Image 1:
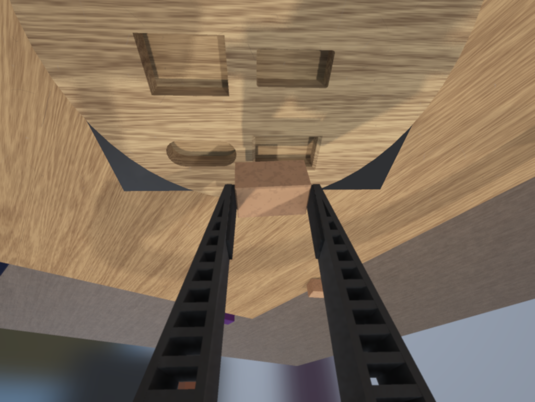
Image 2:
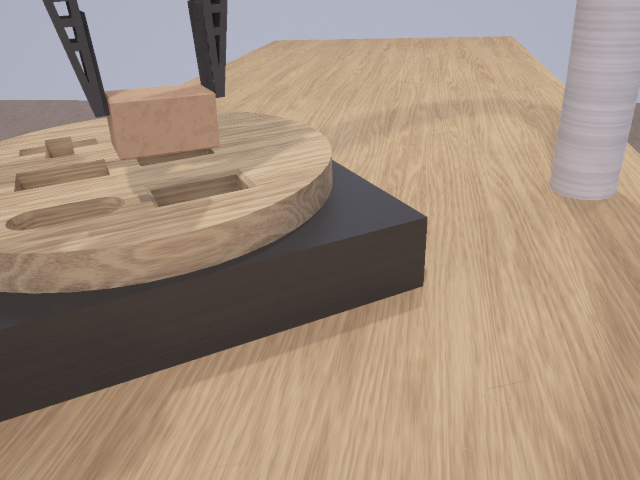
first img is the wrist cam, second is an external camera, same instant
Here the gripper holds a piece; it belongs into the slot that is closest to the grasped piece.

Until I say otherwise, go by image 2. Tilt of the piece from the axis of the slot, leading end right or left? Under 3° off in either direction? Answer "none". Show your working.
Leading end at [165, 146]
20 mm back along its center line: [158, 97]
If it were straight, that would be at [156, 97]
The difference has a component of 2.0 px right
At about 2.62 px/mm, that's 2.0 / 2.62 = 0.8 mm
Its back end leans asin(0.8 / 20) = 2° that way, so its leading end points left
Answer: none

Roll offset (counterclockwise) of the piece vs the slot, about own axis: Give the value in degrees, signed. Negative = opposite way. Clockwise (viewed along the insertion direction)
1

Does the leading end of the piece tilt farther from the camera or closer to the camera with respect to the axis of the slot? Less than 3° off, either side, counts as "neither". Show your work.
Leading end at [165, 146]
20 mm back along its center line: [158, 97]
If it were straight, that would be at [156, 97]
The difference has a component of 0.0 px farther from the camera
At about 0.5 px/mm, that's 0.0 / 0.5 = 0.0 mm
Its back end leans asin(0.0 / 20) = 0° that way
Answer: neither

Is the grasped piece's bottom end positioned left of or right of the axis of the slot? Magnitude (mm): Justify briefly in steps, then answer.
Leading end at [165, 146], slot at [200, 186]
Gap along the axis ≈ 20.4 mm
Pushed straight in, it lands at [174, 192]
Its miss has a component of 26.7 px left
Scale that way ≈ 2.36 px/mm
Offset = 26.7 / 2.36 = 11.3 mm
Answer: 11.3 mm left

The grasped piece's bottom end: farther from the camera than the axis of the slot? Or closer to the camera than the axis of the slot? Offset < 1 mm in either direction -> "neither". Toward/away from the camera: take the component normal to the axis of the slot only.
Closer
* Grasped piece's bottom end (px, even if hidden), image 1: [269, 176]
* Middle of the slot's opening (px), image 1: [285, 154]
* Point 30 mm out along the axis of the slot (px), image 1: [290, 185]
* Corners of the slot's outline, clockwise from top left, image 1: [255, 138], [318, 138], [312, 168], [255, 168]
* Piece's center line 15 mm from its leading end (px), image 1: [271, 193]
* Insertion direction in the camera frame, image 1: [-0.04, -0.72, 0.69]
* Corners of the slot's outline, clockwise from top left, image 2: [149, 186], [235, 170], [252, 186], [159, 205]
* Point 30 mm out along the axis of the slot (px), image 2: [189, 118]
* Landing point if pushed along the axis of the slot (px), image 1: [267, 155]

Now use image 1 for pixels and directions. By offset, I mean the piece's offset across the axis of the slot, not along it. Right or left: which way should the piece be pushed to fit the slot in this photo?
It should be pushed to the right.
